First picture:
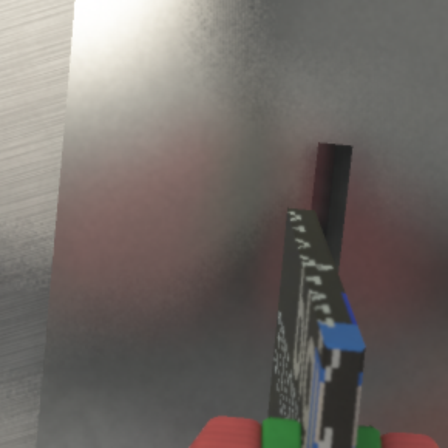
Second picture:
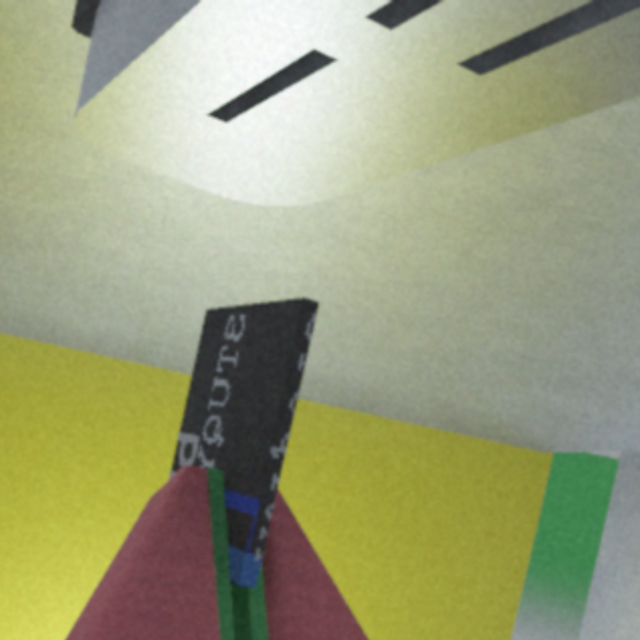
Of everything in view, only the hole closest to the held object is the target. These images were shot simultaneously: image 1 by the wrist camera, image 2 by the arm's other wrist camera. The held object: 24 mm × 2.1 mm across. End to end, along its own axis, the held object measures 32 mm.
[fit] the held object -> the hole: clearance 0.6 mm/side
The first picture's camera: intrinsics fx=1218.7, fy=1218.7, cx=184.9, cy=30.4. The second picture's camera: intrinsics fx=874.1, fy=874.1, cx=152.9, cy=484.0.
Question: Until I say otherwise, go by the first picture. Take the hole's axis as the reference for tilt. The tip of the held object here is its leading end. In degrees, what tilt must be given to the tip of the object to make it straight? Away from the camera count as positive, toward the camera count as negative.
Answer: -2°

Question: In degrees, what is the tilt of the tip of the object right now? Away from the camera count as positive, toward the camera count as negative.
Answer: +2°

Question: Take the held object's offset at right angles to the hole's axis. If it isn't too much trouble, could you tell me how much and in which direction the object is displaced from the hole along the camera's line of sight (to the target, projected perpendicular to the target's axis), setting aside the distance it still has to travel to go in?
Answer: 1.4 mm toward the camera
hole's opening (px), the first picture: (321, 271)
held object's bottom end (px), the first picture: (286, 361)
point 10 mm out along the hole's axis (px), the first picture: (331, 304)
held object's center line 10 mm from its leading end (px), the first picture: (294, 411)
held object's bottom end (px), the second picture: (257, 305)
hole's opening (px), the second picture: (265, 90)
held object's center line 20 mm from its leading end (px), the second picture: (221, 467)
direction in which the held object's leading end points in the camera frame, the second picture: [0.21, -0.98, -0.05]
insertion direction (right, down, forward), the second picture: [0.21, -0.98, -0.03]
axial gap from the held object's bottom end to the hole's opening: 24.4 mm
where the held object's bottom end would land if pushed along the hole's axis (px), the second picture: (300, 104)
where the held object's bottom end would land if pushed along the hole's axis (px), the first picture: (270, 269)
